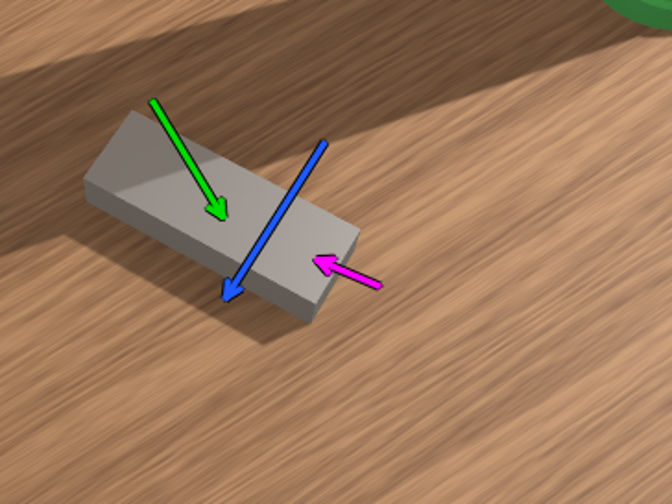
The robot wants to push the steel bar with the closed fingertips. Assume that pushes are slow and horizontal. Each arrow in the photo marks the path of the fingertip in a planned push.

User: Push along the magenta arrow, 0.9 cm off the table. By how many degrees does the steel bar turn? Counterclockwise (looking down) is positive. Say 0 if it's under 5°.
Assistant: 0
